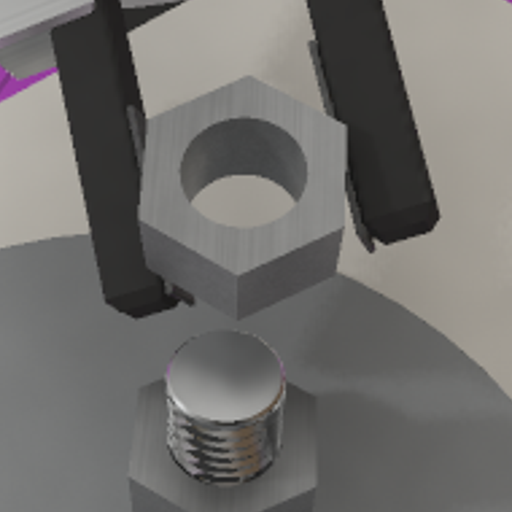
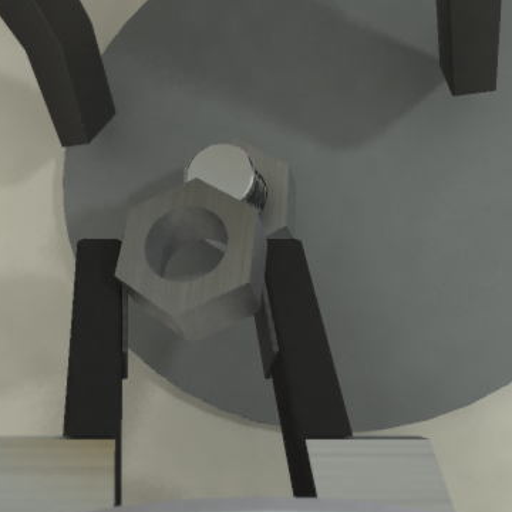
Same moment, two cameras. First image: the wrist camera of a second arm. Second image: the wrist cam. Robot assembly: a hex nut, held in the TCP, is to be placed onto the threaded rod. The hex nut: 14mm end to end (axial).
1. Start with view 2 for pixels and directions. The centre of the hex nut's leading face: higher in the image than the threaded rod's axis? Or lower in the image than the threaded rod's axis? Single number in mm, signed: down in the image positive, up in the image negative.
22.7

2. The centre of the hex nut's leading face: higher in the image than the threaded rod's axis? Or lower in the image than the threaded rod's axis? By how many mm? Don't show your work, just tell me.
Lower, 22.7 mm

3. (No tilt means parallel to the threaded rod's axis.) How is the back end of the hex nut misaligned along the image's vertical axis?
Tilted up

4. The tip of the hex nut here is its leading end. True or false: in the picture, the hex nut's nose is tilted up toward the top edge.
False

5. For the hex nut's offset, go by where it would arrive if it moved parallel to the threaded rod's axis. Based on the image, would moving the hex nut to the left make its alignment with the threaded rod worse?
Yes

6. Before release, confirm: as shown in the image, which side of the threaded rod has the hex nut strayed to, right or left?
Left
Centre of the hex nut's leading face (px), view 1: (242, 224)
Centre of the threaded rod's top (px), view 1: (225, 374)
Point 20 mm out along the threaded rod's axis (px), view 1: (227, 271)
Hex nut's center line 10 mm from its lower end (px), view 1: (243, 186)
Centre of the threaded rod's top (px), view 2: (218, 174)
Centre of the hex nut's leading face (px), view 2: (201, 274)
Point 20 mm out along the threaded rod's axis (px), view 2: (194, 139)
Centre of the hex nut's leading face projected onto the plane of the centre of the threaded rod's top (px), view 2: (206, 277)
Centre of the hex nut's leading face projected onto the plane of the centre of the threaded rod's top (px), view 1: (242, 243)
